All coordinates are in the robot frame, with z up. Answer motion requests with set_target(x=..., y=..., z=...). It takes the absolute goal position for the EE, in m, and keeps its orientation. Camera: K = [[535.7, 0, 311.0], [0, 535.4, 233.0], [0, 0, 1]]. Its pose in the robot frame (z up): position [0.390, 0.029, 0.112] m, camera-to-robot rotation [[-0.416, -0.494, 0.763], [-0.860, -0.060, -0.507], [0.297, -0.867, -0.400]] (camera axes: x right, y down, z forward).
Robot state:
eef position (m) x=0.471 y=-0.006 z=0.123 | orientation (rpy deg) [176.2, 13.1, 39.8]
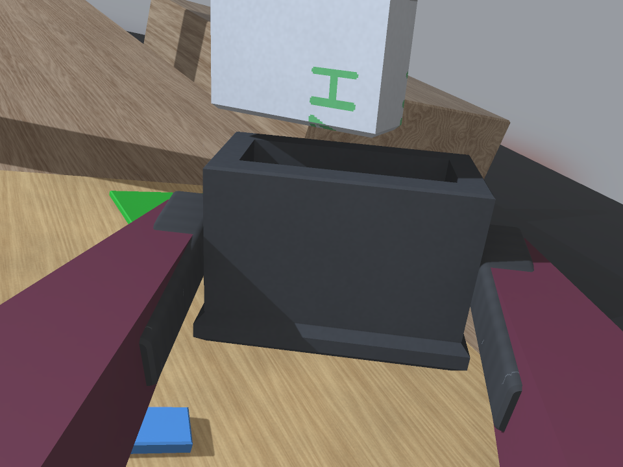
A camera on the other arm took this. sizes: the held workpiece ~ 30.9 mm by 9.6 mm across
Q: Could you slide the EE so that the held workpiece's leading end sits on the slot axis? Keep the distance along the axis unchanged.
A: set_target(x=0.464, y=-0.011, z=0.125)
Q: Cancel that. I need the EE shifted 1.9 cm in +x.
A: set_target(x=0.490, y=-0.006, z=0.123)
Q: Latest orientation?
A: [176.2, 13.1, 39.8]
